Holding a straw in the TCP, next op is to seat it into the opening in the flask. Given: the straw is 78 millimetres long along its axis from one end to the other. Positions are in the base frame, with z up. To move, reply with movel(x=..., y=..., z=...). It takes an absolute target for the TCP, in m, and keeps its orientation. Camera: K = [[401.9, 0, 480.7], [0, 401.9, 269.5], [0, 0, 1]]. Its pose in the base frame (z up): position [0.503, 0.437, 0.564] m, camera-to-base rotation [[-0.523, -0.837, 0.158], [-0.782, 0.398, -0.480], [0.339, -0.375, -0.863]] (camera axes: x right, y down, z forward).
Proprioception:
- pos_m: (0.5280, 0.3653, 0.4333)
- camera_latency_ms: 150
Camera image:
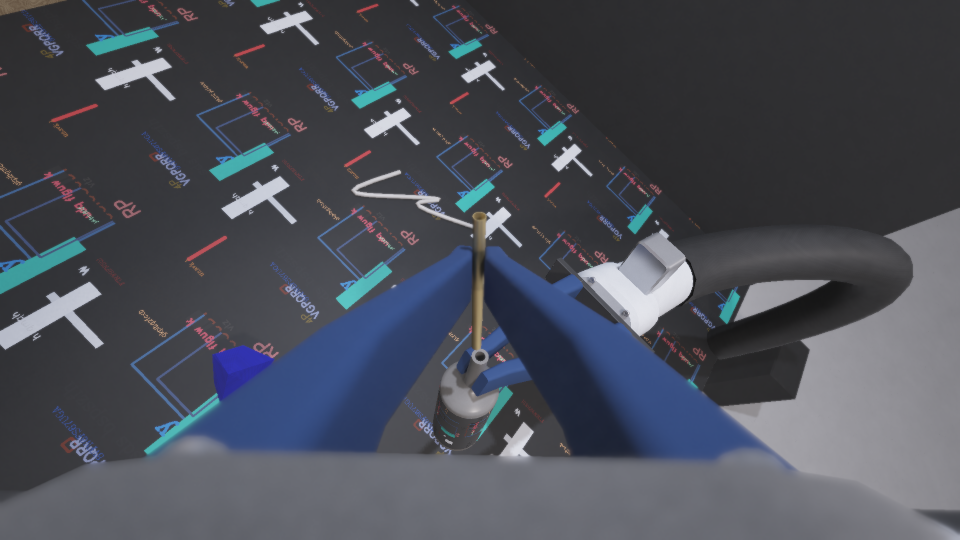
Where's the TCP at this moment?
(0.5280, 0.3653, 0.4333)
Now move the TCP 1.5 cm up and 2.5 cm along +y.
movel(x=0.5280, y=0.3903, z=0.4483)
